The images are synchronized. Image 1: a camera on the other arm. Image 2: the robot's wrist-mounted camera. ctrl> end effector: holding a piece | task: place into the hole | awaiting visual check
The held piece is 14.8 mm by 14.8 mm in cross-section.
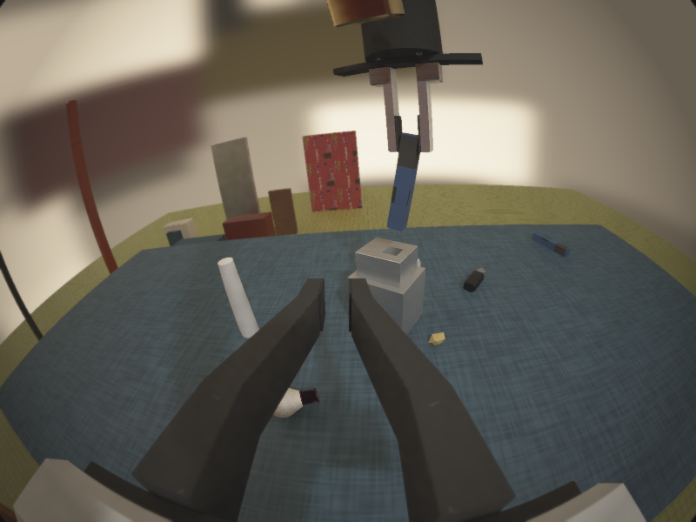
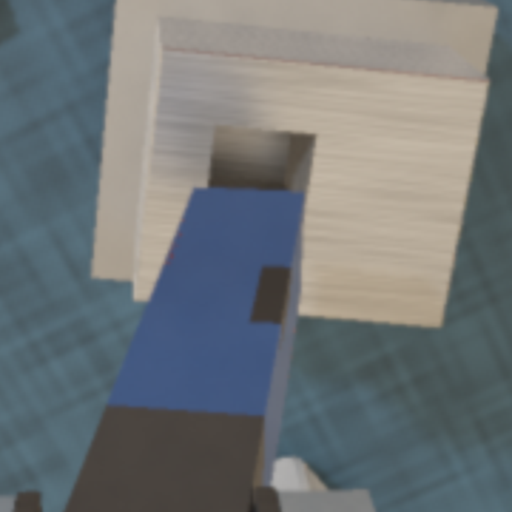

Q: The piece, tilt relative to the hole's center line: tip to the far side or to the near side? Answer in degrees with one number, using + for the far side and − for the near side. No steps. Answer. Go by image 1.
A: 0

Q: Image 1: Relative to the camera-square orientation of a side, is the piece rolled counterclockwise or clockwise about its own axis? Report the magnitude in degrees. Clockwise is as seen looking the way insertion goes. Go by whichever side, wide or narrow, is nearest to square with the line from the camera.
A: Can't tell exactly from this view: probably between 34 degrees clockwise and 4 degrees clockwise. I'd look again from closer, or from another side.

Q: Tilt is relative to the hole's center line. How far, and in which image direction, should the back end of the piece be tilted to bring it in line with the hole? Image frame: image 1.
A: 11° to the left

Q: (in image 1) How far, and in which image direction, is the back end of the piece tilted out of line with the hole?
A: 11° to the right

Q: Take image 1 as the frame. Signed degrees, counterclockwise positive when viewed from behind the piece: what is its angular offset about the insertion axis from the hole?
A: +6

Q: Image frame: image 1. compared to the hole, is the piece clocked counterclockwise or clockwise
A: counterclockwise
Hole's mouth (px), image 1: [392, 251]
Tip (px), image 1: [396, 227]
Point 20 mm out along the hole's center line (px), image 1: [392, 232]
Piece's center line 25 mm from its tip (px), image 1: [401, 201]
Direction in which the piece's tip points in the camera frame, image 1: [-0.10, 0.86, 0.49]
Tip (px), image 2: [248, 240]
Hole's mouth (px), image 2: [259, 178]
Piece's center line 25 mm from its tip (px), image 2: [226, 322]
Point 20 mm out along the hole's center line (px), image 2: [272, 219]
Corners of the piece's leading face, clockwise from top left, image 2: [193, 186], [304, 191], [301, 293], [194, 287]
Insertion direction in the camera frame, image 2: [-0.02, -0.36, 0.93]
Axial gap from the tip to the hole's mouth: 25 mm
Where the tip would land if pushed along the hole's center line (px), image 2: [234, 187]
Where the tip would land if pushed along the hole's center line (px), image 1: [396, 251]
